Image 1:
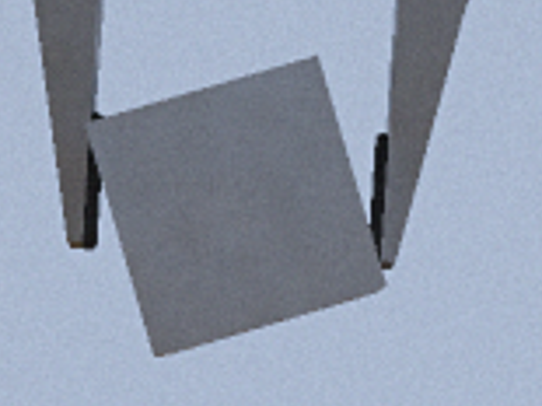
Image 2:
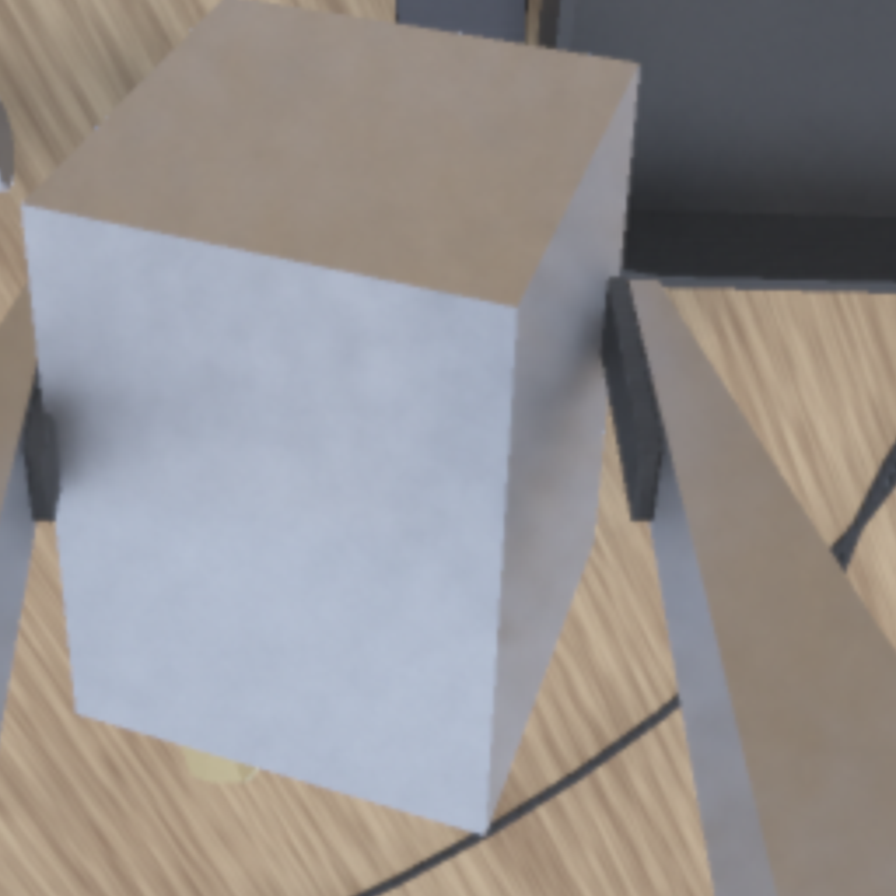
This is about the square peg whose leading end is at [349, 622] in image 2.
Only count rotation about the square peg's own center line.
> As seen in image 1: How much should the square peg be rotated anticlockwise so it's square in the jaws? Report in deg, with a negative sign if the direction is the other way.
-20.4
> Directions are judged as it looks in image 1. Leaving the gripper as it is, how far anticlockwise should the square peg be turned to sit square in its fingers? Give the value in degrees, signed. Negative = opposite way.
-20.4
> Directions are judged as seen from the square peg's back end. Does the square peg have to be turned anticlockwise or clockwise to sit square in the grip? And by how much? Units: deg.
anticlockwise, 20.4°
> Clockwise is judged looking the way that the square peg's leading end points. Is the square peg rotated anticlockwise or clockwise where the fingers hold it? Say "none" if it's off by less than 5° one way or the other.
clockwise
